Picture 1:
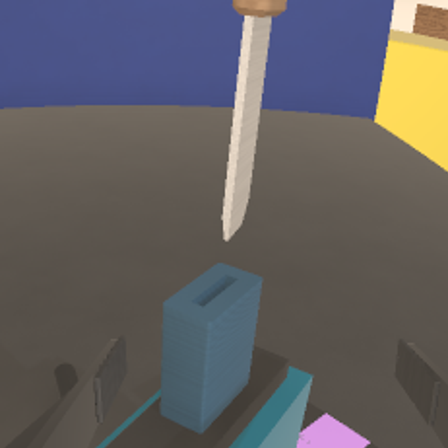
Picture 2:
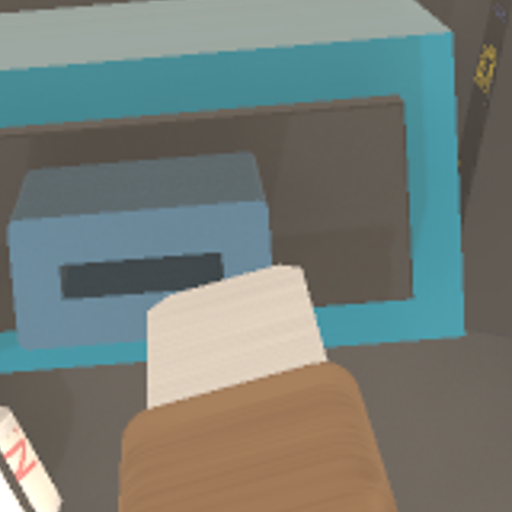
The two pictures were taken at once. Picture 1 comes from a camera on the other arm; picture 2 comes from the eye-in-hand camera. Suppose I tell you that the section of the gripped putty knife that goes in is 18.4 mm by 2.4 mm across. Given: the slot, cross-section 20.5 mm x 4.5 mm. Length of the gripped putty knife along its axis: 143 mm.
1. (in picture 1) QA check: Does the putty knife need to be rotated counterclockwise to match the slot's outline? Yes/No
No

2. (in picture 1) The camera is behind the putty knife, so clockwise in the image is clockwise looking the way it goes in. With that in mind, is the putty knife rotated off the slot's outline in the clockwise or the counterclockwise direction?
It's rotated off in the counterclockwise direction.

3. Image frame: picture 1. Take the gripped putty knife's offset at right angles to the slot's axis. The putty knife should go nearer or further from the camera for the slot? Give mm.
Nearer, 10 mm.

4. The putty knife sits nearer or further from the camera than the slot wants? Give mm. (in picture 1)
Further, 10 mm.

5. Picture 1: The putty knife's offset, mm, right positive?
4 mm
